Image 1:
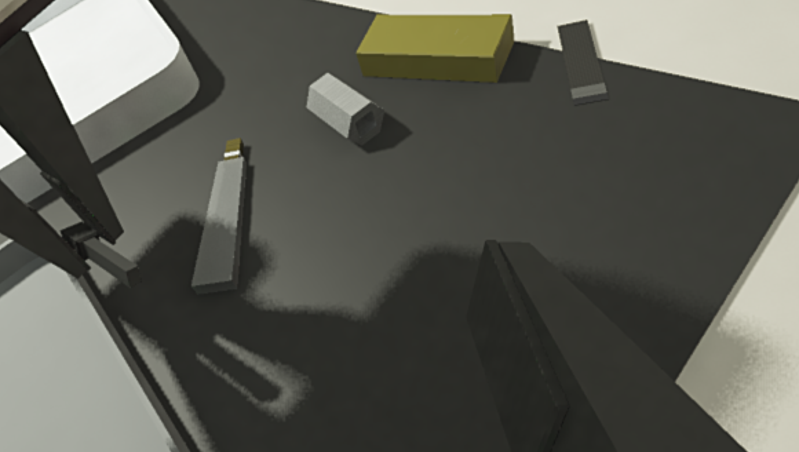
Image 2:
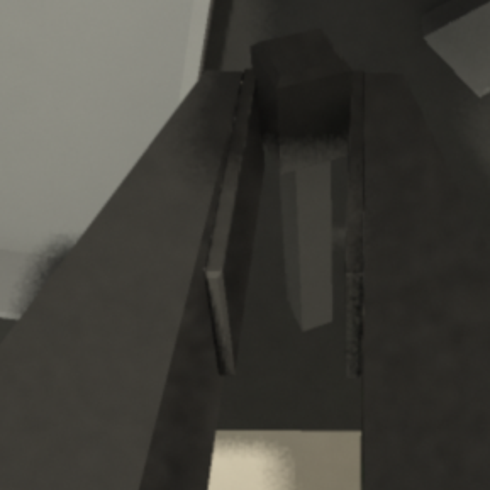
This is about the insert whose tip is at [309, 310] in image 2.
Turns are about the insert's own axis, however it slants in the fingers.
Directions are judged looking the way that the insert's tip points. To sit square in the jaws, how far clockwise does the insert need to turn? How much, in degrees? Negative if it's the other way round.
24
